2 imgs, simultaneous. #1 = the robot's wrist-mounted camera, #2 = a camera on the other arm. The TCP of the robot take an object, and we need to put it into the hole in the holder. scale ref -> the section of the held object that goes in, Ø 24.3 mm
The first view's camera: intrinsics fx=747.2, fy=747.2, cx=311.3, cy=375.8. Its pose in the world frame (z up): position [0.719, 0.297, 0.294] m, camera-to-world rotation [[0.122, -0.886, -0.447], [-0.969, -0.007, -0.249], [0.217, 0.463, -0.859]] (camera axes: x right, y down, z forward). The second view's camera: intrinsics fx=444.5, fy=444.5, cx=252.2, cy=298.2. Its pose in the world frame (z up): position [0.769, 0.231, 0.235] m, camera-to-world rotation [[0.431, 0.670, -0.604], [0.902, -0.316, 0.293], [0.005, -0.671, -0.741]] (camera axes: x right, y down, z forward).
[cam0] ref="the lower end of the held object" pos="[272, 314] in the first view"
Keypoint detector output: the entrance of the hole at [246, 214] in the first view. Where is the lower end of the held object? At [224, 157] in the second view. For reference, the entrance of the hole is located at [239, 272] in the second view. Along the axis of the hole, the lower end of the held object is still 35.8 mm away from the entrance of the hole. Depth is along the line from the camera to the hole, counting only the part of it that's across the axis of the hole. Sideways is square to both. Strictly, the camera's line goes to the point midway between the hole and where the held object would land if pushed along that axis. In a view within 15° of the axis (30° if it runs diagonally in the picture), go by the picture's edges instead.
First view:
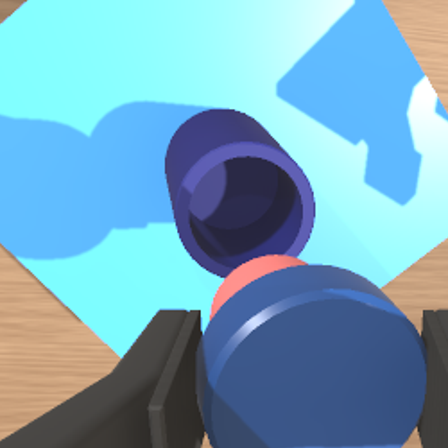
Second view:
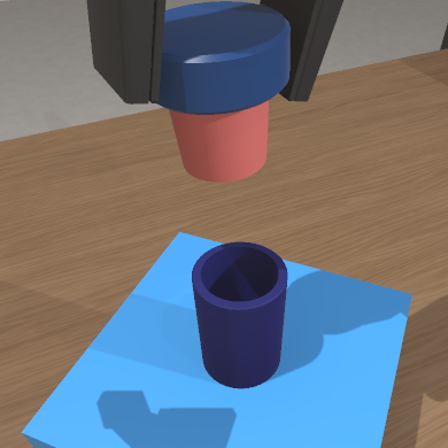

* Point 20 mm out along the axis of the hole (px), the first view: [261, 243]
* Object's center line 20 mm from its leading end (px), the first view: [301, 366]
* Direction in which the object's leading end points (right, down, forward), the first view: [-0.27, -0.47, 0.84]
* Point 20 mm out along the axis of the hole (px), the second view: [238, 221]
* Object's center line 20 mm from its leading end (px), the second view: [216, 81]
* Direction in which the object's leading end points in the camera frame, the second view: [0.05, 0.65, 0.75]
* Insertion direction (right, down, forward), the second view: [-0.01, 0.67, 0.74]
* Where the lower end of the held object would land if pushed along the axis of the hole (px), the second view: [229, 257]
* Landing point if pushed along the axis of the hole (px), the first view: [244, 250]

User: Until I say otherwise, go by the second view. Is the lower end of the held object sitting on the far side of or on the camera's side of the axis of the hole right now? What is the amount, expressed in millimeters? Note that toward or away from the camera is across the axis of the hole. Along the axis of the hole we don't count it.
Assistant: 7.3 mm to the far side

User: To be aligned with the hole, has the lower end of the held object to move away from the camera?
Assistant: No

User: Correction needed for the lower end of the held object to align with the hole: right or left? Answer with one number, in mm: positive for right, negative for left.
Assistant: +3.2

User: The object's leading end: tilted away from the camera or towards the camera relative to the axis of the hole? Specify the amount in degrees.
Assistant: 1.0 deg away

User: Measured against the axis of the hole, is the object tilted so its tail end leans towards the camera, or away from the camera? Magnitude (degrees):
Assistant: 1.0 deg towards
